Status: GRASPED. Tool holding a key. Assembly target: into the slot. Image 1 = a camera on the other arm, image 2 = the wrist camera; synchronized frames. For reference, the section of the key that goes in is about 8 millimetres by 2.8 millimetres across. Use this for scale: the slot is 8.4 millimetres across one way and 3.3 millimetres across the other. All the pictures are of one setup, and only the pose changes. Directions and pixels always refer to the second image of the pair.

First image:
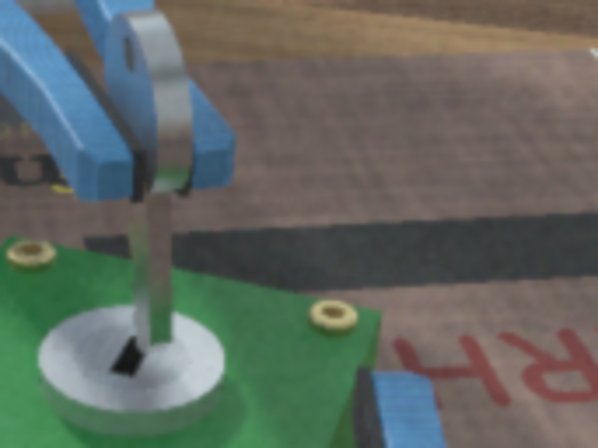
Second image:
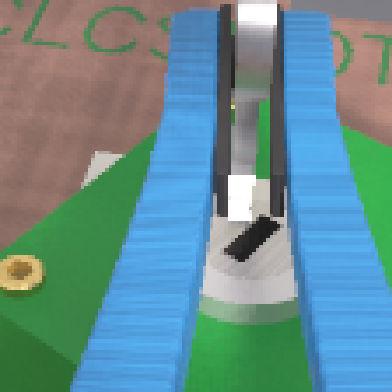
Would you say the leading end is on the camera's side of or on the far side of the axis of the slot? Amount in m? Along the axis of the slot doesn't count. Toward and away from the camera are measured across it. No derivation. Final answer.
Far side, 0.001 m

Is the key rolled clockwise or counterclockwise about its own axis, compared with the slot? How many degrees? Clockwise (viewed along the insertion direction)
Counterclockwise, 37°

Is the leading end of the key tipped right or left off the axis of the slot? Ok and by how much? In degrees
Left, 3°

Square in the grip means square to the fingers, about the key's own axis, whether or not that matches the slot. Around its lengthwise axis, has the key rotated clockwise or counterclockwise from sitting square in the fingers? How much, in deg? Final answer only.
0°
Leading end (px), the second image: (237, 219)
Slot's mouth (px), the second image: (252, 238)

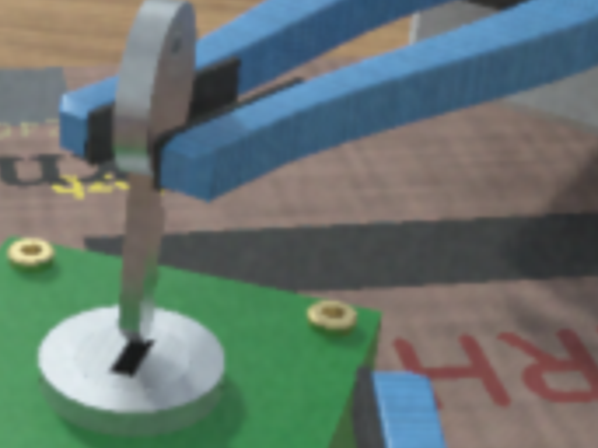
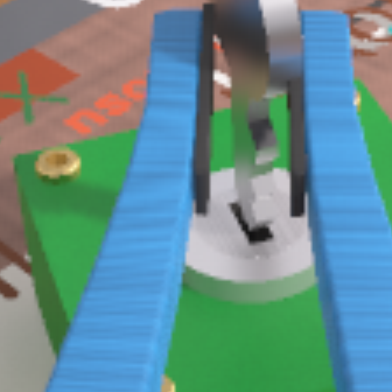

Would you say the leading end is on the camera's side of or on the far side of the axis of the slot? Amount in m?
Camera's side, 0.002 m

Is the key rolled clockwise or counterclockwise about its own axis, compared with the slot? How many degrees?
Counterclockwise, 2°

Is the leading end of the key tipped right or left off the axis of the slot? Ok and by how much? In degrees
0°

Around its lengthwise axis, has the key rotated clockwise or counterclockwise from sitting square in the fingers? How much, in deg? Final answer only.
Counterclockwise, 22°
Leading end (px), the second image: (257, 220)
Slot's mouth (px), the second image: (251, 221)

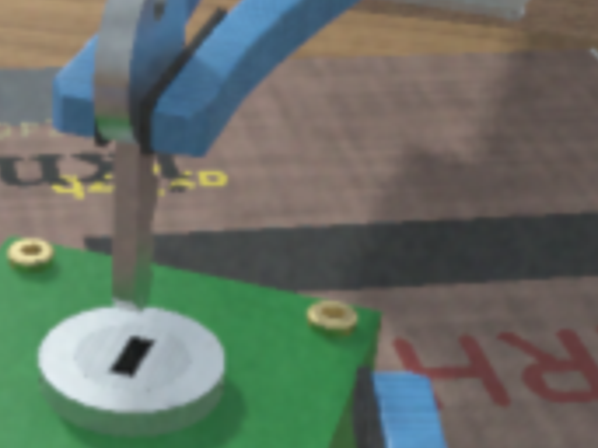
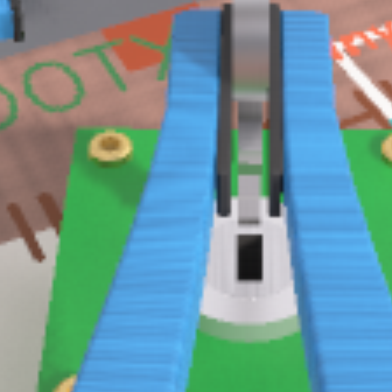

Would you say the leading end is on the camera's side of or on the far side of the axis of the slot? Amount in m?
0.000 m

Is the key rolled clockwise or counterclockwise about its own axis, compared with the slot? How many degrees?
0°

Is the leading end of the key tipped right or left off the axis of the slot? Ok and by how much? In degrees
0°

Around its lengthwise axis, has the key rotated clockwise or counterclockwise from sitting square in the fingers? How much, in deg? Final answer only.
0°
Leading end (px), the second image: (249, 218)
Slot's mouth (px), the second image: (249, 257)

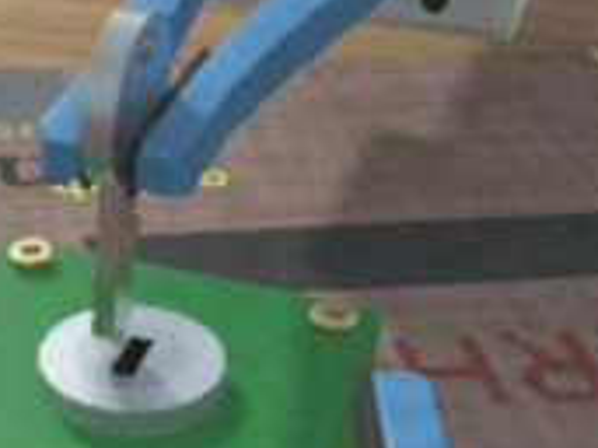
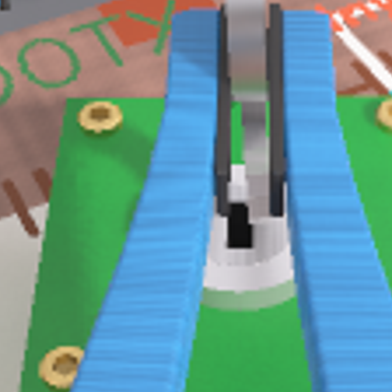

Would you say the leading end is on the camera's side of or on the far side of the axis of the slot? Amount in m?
0.000 m

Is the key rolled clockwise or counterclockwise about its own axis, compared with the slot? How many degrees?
0°

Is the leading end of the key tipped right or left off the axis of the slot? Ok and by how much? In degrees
Right, 2°

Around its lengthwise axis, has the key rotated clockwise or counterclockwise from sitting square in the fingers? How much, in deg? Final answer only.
0°
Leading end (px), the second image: (260, 217)
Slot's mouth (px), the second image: (240, 224)
